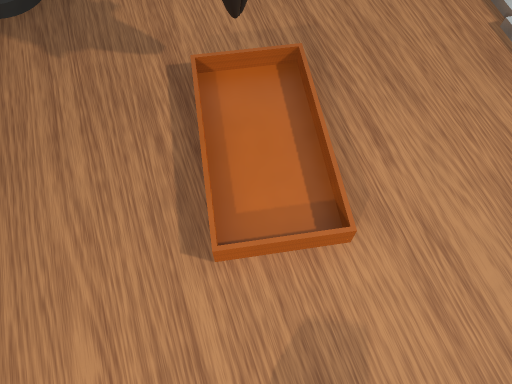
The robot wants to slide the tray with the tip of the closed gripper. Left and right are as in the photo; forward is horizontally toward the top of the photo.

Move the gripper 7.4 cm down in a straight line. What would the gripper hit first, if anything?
The tray
